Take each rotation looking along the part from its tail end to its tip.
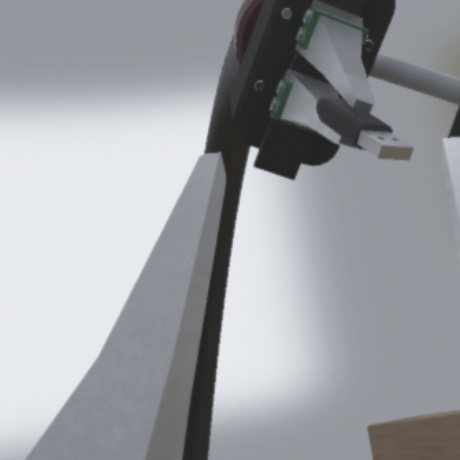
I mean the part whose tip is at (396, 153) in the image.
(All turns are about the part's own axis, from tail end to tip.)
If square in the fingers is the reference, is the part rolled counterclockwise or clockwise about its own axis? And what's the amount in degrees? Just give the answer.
clockwise, 8.2°
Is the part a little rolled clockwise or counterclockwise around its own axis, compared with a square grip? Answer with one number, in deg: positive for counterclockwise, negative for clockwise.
-8.2
